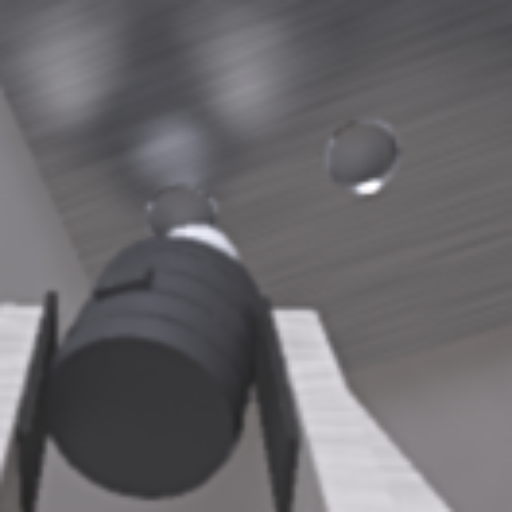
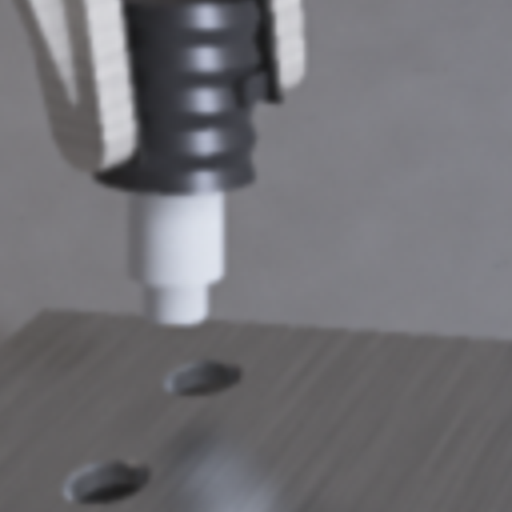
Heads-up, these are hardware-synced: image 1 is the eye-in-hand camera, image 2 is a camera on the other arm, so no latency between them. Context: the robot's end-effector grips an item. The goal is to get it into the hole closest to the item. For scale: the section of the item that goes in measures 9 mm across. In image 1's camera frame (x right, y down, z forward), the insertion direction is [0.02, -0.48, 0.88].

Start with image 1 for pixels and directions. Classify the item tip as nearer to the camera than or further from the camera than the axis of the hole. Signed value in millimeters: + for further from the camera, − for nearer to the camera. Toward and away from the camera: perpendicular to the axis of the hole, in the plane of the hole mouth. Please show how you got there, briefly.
Image 1: tip at (201, 253), hole at (182, 218)
Image 2: tip at (173, 315), hole at (203, 377)
Let g be the gap along the axis, d the offset away from image 1's camera, and s the offset to the right in image 1
s ≈ 2.5 mm
In image 1 it looks 5.2 mm out along the axis: 0.38 g + 0.92 d - 0.02 s = 5.2
In image 2 it looks 9.1 mm out along the axis: 0.9 g + 0.31 d - 0.31 s = 9.1
Solving: g = 10.5 mm, d = 1.4 mm
=> 1.4
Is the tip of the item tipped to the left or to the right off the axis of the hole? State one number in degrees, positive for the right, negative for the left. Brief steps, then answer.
Tip at (201, 253)
30 mm back along its center line: (162, 354)
If it were straight, that would be at (212, 358)
The difference has a component of 49.1 px to the left
At about 8.44 px/mm, that's 49.1 / 8.44 = 5.8 mm
Its tail end leans asin(5.8 / 30) = 11° that way, so its tip points to the right
=> 11
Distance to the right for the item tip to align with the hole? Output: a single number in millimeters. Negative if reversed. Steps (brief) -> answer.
Tip at (201, 253), hole at (182, 218)
Gap along the axis ≈ 10.5 mm
Pushed straight in, it lands at (198, 225)
Its miss has a component of 16.0 px to the right
Scale that way ≈ 6.45 px/mm
Offset = 16.0 / 6.45 = 2.5 mm
=> -2.5
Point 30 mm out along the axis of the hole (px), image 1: (187, 308)
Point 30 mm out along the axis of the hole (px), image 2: (172, 180)
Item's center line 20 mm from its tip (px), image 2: (174, 175)
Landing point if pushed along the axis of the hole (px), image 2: (184, 383)
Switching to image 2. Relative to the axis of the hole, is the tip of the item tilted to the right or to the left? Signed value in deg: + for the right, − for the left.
-9
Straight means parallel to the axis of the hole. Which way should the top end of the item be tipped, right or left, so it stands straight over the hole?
It should be tipped left.
